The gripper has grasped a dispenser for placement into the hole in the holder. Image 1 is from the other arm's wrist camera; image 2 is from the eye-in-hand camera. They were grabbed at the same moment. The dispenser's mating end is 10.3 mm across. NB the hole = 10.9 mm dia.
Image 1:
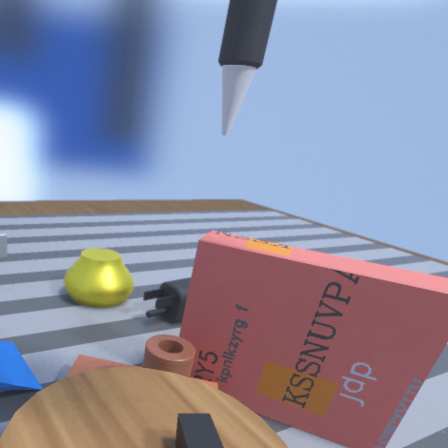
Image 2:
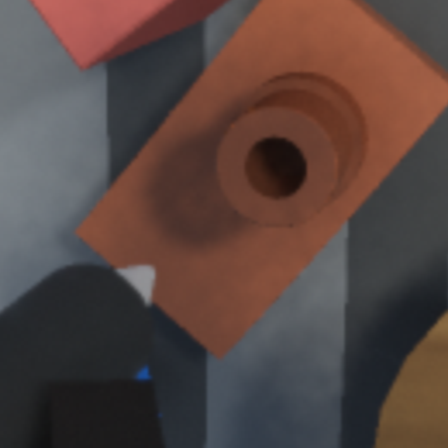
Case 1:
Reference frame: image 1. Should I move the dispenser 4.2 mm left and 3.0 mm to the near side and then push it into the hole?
Yes. It's already straight, so go ahead.
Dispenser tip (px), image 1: (224, 135)
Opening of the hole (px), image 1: (170, 346)
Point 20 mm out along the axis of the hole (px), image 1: (178, 304)
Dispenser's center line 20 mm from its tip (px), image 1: (239, 63)
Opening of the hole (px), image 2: (275, 168)
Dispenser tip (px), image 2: (146, 273)
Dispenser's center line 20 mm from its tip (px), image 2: (89, 328)
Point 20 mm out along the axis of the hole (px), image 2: (252, 194)
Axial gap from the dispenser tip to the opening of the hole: 81.7 mm
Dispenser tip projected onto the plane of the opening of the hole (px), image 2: (278, 138)
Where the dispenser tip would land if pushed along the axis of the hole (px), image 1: (181, 344)
